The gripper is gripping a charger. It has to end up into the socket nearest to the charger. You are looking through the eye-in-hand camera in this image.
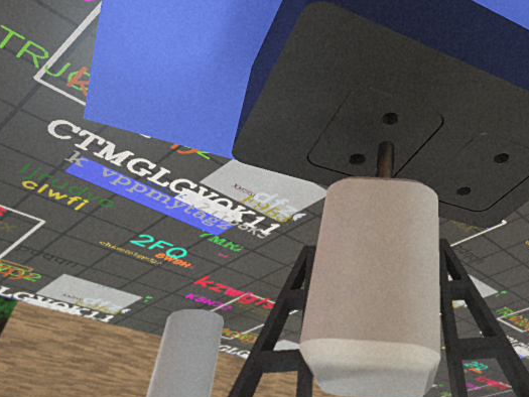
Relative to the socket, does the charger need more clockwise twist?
Yes.
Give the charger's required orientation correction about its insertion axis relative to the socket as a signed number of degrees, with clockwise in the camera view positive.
30°
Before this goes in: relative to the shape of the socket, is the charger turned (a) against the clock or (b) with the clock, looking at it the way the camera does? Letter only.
a
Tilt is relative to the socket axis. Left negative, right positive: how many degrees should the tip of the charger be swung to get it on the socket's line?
-7°
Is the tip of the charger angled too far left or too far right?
Too far right
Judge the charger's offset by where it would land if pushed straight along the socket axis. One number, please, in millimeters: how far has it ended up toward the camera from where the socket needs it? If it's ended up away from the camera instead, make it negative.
-2.9 mm
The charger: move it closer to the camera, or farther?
Closer
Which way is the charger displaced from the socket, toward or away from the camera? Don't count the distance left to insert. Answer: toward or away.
away
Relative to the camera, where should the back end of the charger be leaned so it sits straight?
Toward the camera
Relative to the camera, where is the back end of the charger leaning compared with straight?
Away from the camera
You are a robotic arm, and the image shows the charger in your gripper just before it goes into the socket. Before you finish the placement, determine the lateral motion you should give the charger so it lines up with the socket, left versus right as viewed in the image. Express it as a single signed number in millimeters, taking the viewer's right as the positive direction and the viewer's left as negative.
-3.3 mm
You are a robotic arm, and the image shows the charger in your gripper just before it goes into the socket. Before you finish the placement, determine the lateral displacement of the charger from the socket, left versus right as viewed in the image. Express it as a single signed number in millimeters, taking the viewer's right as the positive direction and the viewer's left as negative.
+3.3 mm
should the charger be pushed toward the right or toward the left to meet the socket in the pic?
toward the left
